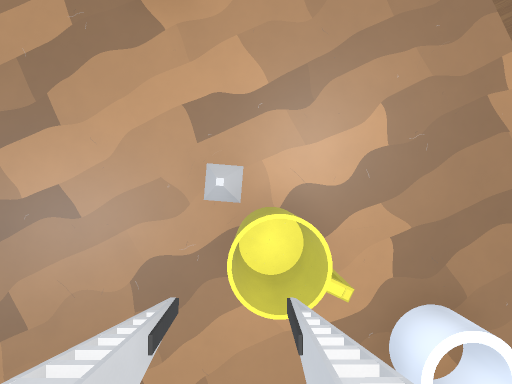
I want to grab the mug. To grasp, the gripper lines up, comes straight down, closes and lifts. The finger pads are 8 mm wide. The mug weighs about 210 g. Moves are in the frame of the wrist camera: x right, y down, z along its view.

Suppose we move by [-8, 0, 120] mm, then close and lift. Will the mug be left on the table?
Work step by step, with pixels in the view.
Open fingertips: [211, 246] and [263, 246]
Their height above the table: 17 mm
Way in: clear.
The fingers overlap it by 68 mm from their tips.
Width at the pads: 5 mm
Once gripped, the pads press on it head-on.
Weight: about 210 g
Center of mass: [279, 252], 44 mm horizontally from the middle of where it's gripped
The pads can hold that.
Answer: No.

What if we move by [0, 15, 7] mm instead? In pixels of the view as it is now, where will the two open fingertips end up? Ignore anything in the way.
[183, 325] and [285, 325]

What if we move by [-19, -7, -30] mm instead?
[102, 326] and [249, 326]

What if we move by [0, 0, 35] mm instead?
[197, 278] and [279, 278]

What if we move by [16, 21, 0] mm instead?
[209, 345] and [317, 345]

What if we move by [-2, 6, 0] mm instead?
[175, 315] and [283, 315]

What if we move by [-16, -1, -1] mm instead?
[146, 304] and [255, 304]

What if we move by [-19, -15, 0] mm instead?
[142, 275] and [250, 275]
